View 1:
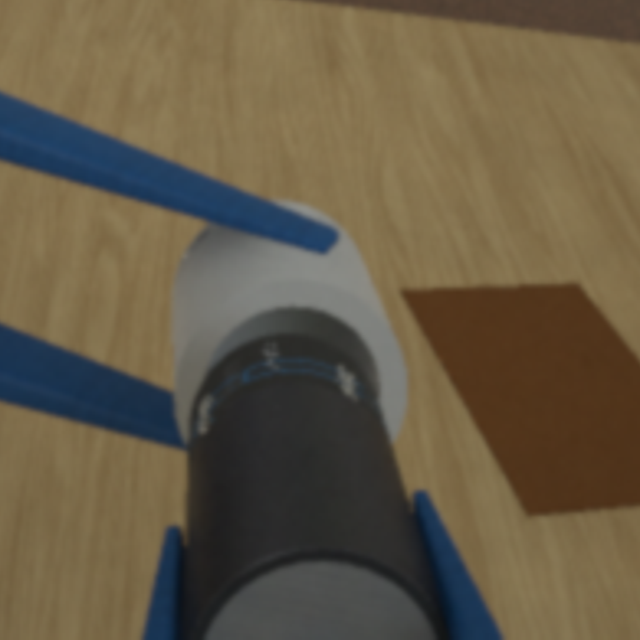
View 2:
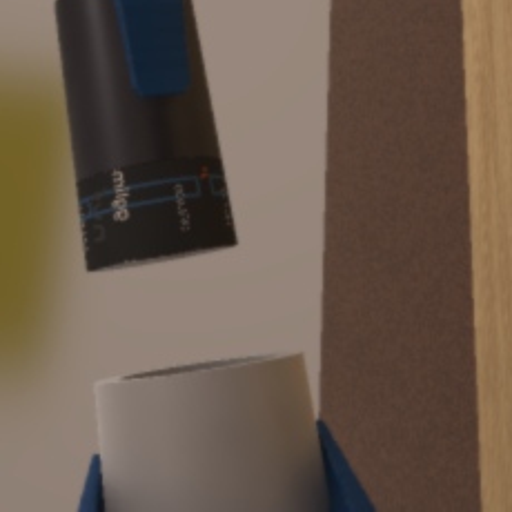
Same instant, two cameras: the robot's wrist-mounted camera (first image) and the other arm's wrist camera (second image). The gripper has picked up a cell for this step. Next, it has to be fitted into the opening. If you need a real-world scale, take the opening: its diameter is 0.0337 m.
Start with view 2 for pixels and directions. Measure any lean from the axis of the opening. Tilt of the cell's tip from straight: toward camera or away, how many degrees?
Away, 3°
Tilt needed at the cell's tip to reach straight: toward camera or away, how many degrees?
Toward, 3°
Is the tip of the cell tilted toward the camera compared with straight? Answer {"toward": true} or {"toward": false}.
{"toward": false}
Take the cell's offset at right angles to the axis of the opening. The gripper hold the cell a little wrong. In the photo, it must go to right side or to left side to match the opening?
Right side
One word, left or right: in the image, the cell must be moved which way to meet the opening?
right
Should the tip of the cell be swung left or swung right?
It should be swung left.
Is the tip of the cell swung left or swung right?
It's swung right.
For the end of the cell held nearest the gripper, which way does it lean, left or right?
left
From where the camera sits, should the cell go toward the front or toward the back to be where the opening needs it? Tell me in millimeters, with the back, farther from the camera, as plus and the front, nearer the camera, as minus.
+4.3 mm
